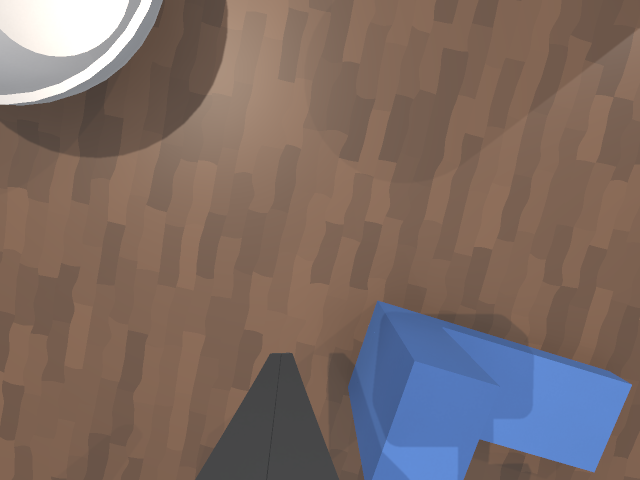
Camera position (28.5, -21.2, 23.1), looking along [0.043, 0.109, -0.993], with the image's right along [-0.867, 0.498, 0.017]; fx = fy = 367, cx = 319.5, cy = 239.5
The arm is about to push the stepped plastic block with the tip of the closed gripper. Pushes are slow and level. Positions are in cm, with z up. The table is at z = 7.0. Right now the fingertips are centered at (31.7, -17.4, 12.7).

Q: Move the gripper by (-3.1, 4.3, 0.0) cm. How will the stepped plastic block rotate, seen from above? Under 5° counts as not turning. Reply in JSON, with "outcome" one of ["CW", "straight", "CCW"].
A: {"outcome": "straight"}

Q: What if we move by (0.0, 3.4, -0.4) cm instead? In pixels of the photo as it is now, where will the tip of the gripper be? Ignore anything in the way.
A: (337, 443)

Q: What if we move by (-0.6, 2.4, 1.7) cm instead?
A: (345, 456)
